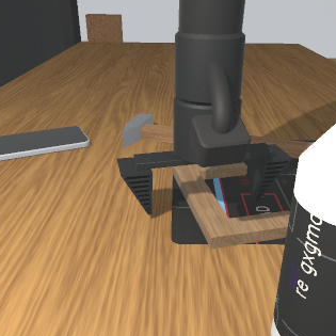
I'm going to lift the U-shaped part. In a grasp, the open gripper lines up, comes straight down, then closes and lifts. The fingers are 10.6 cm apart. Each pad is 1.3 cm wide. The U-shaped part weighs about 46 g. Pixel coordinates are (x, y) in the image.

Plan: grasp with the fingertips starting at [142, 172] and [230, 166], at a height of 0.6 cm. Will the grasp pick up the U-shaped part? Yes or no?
No
